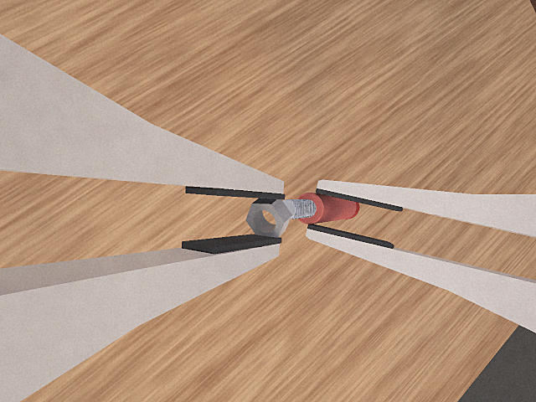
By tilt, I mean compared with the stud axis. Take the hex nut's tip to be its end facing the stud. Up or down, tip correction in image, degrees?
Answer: Down 22°
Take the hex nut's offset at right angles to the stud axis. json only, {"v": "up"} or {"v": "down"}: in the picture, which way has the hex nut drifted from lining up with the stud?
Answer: {"v": "down"}
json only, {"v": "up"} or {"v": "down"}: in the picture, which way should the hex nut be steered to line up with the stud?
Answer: {"v": "up"}
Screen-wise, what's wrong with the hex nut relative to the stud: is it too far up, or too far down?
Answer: It's too far down on the screen.
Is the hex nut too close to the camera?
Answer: Yes.
